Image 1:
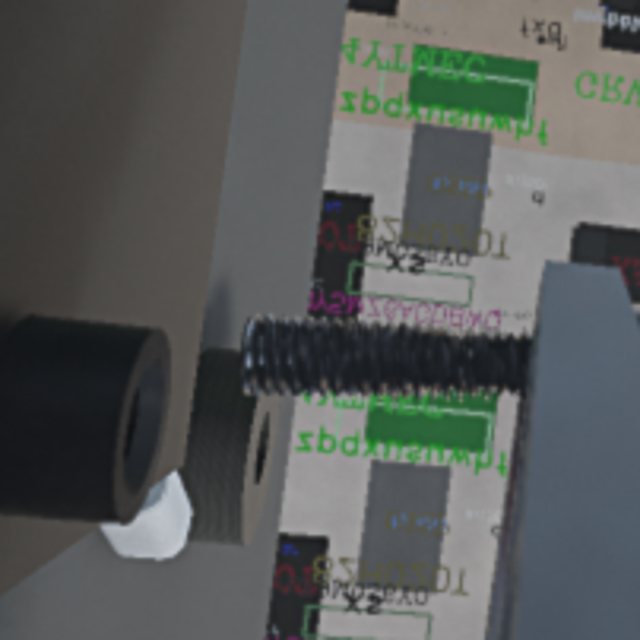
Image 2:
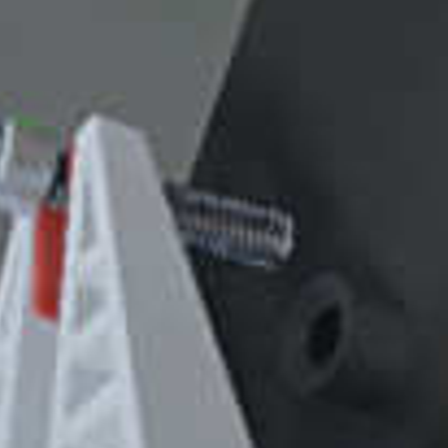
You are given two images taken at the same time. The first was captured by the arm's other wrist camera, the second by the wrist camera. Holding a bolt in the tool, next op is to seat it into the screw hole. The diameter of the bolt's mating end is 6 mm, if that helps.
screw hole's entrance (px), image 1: (145, 425)
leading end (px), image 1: (249, 354)
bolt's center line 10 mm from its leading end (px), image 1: (390, 359)
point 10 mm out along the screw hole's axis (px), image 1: (304, 440)
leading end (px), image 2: (279, 242)
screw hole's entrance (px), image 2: (315, 333)
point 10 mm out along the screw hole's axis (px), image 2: (233, 305)
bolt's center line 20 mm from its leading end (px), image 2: (104, 192)
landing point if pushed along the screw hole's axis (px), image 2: (316, 255)
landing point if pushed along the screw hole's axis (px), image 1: (181, 347)
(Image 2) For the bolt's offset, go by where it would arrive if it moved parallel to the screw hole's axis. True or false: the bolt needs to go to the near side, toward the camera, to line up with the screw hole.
True
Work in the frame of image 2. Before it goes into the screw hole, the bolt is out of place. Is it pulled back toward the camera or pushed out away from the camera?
Pushed out
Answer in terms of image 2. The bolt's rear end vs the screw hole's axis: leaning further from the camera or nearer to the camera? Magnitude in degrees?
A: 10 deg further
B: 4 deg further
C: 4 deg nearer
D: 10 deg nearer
B
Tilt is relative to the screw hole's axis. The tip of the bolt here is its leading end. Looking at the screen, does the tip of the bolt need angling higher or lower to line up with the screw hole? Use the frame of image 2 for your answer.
Lower
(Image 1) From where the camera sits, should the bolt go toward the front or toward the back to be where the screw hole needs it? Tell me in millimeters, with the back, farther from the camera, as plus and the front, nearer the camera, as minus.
-6.9 mm
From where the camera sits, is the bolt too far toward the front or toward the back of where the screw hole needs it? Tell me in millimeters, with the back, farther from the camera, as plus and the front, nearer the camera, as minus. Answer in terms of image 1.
+6.9 mm
